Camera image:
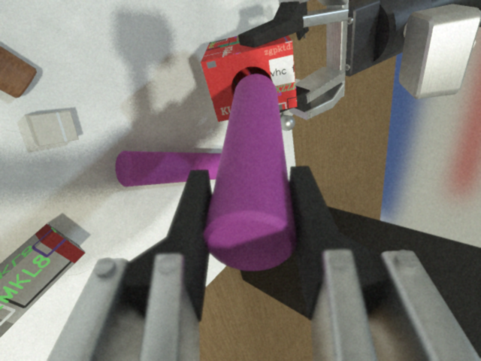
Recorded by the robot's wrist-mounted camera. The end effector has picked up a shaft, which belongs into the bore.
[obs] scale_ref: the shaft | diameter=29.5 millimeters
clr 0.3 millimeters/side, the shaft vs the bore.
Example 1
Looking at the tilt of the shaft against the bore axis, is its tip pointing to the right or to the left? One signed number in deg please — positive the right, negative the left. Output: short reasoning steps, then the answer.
Tip at (255, 95)
50 mm back along its center line: (254, 129)
If it were straight, that would be at (259, 129)
The difference has a component of 5.2 px to the left
At about 1.84 px/mm, that's 5.2 / 1.84 = 2.8 mm
Its rear end leans asin(2.8 / 50) = 3° that way, so its tip points to the right
Answer: 3
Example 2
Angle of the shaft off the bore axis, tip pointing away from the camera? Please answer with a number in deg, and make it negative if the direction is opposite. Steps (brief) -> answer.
Tip at (255, 95)
50 mm back along its center line: (254, 129)
If it were straight, that would be at (259, 129)
The difference has a component of 0.7 px nearer to the camera
At about 1.64 px/mm, that's 0.7 / 1.64 = 0.4 mm
Its rear end leans asin(0.4 / 50) = 0° that way
Answer: 0
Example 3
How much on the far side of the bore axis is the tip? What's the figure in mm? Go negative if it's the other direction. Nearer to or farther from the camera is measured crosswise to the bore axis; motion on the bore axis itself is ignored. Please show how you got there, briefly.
Tip at (255, 95), bore at (252, 88)
Gap along the axis ≈ 5.6 mm
Pushed straight in, it lands at (255, 92)
Its miss has a component of 3.9 px further from the camera
Scale that way ≈ 1.4 px/mm
Offset = 3.9 / 1.4 = 2.8 mm
Answer: 2.8
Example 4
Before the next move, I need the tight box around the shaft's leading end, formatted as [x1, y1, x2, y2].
[237, 76, 274, 112]
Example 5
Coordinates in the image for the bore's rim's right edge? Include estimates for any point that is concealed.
(273, 86)
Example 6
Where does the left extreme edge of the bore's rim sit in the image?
(231, 91)
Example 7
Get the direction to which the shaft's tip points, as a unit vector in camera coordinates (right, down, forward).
[0.06, -0.63, 0.77]
